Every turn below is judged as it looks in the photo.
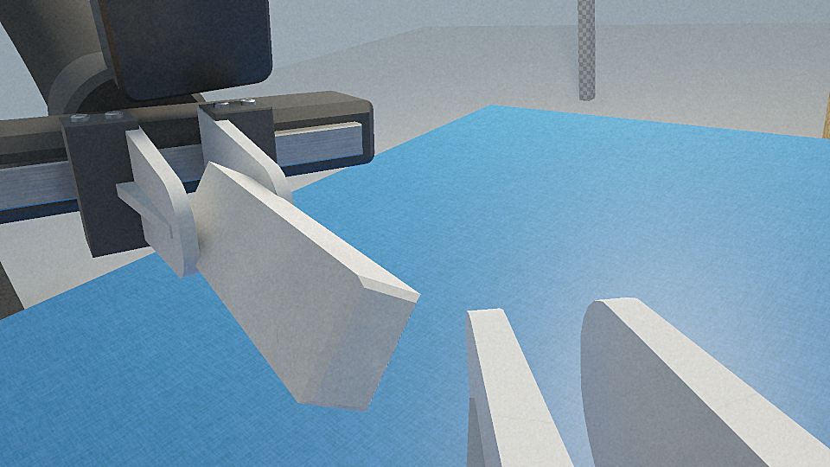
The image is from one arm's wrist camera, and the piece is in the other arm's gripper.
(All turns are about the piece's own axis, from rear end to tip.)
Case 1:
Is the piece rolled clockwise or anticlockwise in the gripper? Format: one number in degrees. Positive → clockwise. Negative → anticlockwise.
30
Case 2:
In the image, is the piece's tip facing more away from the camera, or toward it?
toward
